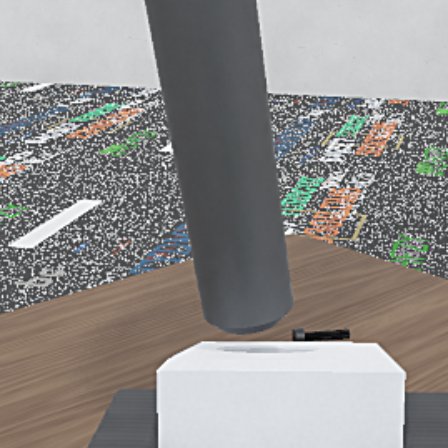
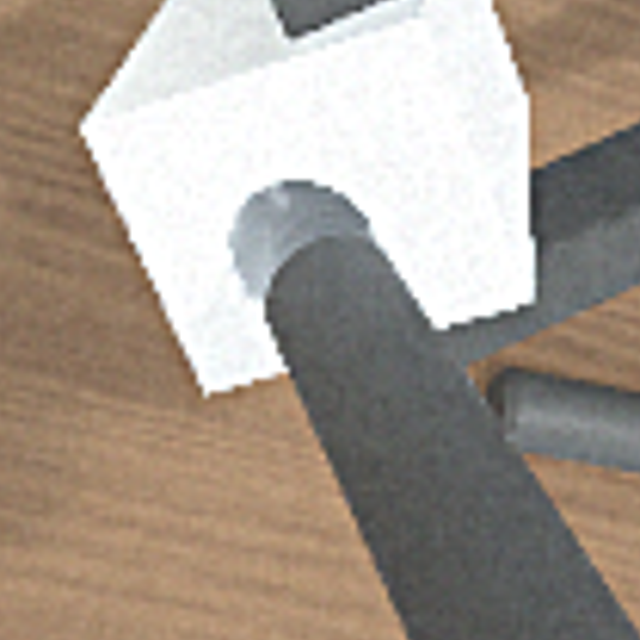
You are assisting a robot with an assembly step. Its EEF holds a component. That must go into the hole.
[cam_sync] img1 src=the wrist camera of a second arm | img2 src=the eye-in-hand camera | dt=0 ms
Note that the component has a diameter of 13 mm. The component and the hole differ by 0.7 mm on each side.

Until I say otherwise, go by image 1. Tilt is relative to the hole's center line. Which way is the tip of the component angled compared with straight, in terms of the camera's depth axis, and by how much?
Away from the camera, 22°
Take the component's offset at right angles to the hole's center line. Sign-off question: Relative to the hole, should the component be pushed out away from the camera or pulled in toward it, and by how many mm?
Out away from the camera, 2 mm
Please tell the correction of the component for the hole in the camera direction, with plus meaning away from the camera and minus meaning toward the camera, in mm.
+2 mm
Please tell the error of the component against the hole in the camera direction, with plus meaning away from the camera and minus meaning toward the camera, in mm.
-2 mm
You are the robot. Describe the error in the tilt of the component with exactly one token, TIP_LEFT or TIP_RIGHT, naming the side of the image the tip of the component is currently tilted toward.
TIP_RIGHT
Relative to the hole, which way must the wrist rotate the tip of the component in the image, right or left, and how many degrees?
Left, 8 degrees
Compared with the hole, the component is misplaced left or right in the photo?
Left
